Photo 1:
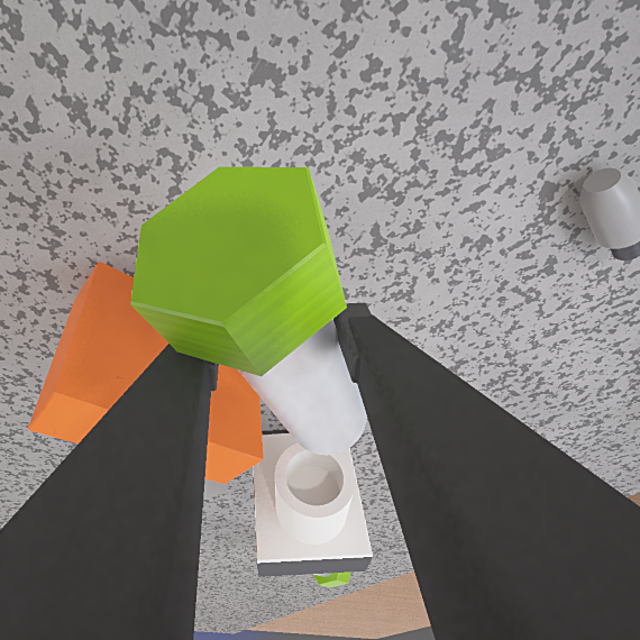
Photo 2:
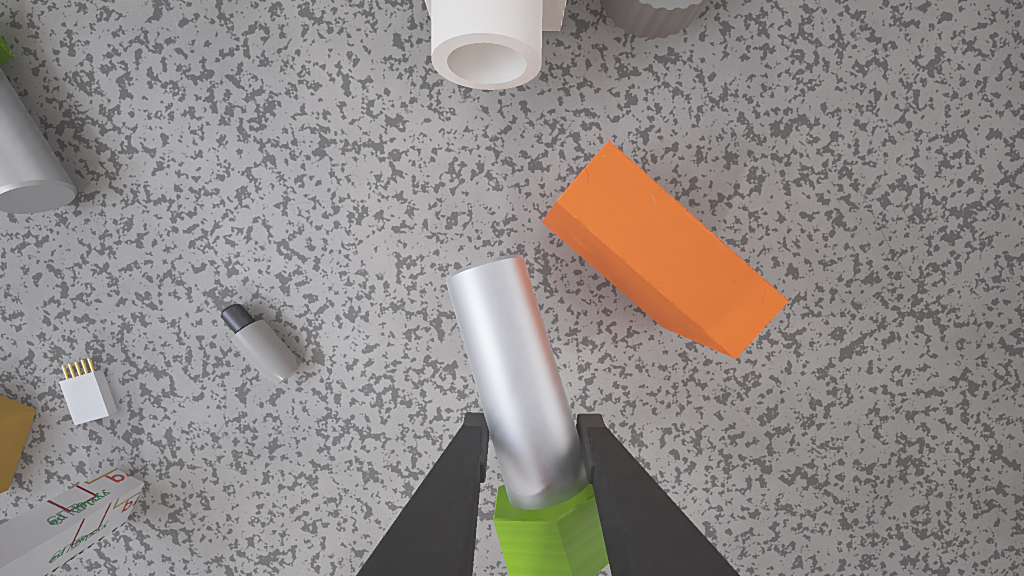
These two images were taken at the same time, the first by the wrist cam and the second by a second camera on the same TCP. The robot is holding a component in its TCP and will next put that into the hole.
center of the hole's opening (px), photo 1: (314,476)
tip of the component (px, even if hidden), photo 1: (327,417)
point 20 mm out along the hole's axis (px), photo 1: (316,457)
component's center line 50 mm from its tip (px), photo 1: (288,349)
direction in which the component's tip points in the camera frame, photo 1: [0.35, 0.54, 0.76]
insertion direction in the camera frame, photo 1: [0.06, 0.70, 0.71]
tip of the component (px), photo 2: (484,266)
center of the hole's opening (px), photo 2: (486,65)
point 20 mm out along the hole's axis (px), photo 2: (486,121)
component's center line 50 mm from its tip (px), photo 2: (526,406)
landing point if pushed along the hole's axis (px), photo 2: (485,49)
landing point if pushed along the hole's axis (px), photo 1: (316,497)

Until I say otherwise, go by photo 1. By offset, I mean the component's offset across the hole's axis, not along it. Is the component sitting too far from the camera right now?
No

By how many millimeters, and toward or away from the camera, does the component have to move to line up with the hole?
10.4 mm away from the camera.

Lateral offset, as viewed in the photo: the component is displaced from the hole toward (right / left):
Right

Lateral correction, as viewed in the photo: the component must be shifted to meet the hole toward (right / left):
Left

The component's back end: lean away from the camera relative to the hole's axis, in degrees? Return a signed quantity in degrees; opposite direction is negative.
-12

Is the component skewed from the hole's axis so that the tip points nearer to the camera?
no

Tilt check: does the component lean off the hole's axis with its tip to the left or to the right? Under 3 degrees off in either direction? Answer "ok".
right

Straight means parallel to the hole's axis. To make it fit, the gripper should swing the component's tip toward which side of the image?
Left

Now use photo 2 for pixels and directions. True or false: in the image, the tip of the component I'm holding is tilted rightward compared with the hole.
False

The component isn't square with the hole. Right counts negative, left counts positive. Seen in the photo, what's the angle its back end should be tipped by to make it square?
17°

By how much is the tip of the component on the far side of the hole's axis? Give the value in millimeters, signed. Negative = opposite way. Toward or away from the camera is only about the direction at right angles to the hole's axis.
-10.6
